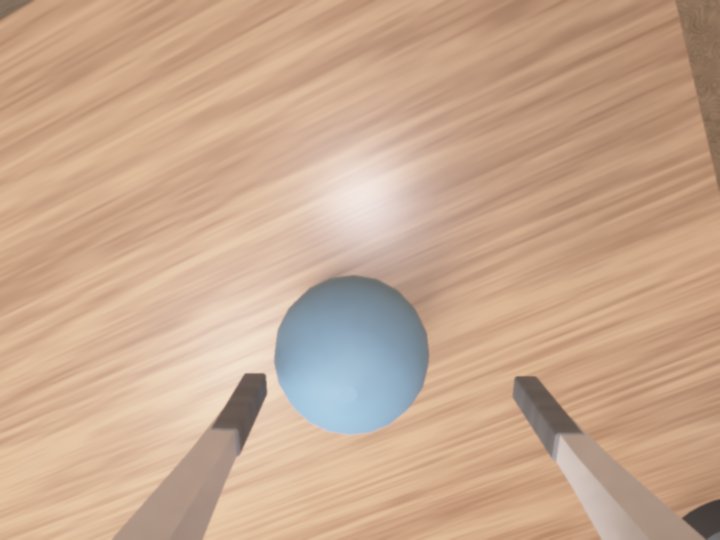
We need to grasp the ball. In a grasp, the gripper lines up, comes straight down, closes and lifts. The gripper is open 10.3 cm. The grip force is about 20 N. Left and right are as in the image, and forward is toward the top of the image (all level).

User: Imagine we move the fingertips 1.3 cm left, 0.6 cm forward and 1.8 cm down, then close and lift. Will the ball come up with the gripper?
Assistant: Yes

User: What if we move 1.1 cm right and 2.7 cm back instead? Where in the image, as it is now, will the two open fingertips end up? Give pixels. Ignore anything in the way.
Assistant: [295, 439] and [532, 442]

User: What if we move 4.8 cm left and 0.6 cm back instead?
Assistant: [157, 396] and [398, 399]

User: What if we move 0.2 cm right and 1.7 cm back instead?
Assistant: [275, 418] and [514, 422]

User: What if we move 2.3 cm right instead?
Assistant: [321, 384] and [567, 387]

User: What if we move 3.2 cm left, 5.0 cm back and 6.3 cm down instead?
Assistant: [245, 402] and [413, 404]

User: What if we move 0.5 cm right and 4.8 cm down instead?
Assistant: [298, 336] and [488, 338]

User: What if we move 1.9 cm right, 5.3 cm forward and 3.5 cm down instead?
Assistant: [319, 244] and [537, 245]

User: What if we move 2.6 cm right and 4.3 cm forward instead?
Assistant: [326, 286] and [590, 288]
